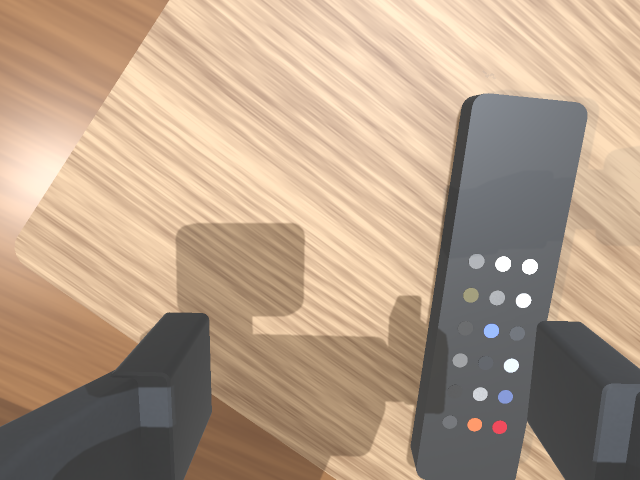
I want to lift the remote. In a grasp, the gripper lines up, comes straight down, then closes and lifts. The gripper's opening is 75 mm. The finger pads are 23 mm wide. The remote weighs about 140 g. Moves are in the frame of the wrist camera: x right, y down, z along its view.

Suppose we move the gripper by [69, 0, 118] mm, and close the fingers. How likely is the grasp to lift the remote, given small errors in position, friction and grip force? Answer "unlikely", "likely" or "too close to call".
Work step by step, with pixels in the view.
Open fingertips: [414, 305] and [581, 309]
Their height above the table: 22 mm
Way in: clear.
Between the pads: nothing. They close 2 mm short of it.
Answer: unlikely
